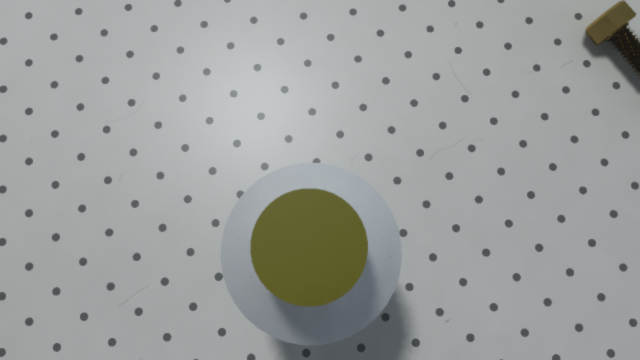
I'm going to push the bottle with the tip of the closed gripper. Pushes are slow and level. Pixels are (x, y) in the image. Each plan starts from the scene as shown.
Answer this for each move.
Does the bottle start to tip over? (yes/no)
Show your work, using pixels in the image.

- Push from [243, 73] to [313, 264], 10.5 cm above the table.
Center of mass: [312, 254]
The push is 10.5 cm up, and the edge of the base is 2.7 cm past the center of mass.
Tipping takes table friction over about 0.3, and most tables have more.
Answer: yes

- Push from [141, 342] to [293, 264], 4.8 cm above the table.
Center of mass: [312, 254]
The push is 4.8 cm up, and the edge of the base is 2.7 cm past the center of mass.
Tipping takes table friction over about 0.6, and most tables have less.
Answer: no

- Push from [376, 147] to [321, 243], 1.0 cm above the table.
Center of mass: [312, 254]
The push is 1.0 cm up, and the edge of the base is 2.7 cm past the center of mass.
Tipping takes table friction over about 2.7, and most tables have less.
Answer: no

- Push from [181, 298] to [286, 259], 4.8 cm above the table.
Center of mass: [312, 254]
The push is 4.8 cm up, and the edge of the base is 2.7 cm past the center of mass.
Tipping takes table friction over about 0.6, and most tables have less.
Answer: no
